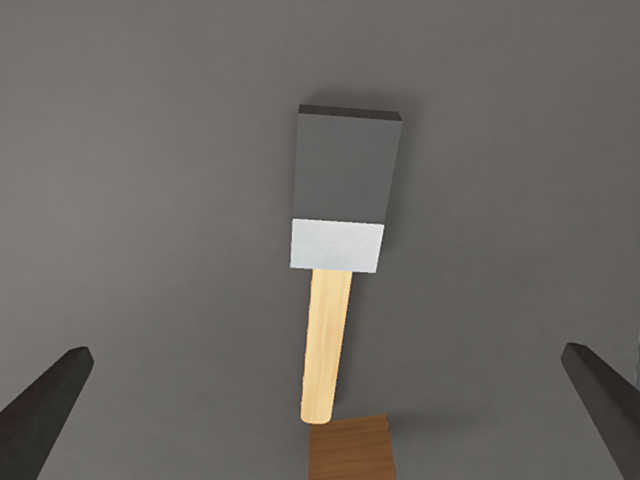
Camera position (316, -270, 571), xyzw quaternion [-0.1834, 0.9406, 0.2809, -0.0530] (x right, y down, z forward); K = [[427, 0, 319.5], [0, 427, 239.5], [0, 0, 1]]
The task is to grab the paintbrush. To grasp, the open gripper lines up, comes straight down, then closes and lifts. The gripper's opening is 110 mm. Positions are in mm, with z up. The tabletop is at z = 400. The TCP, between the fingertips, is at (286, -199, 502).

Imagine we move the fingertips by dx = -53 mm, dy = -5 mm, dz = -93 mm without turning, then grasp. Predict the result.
A finger hits the paintbrush on the way in.

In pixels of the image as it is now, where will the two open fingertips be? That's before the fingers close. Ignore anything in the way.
(314, 215) and (568, 212)

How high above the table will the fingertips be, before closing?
9 mm

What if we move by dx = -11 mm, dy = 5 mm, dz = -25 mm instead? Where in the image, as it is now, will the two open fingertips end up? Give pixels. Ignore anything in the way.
(165, 310) and (540, 307)

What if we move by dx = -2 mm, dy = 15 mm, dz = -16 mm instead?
(117, 347) and (505, 344)

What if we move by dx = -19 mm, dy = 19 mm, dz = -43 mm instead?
(198, 307) and (513, 304)

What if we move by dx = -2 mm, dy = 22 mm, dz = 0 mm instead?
(91, 409) and (514, 406)
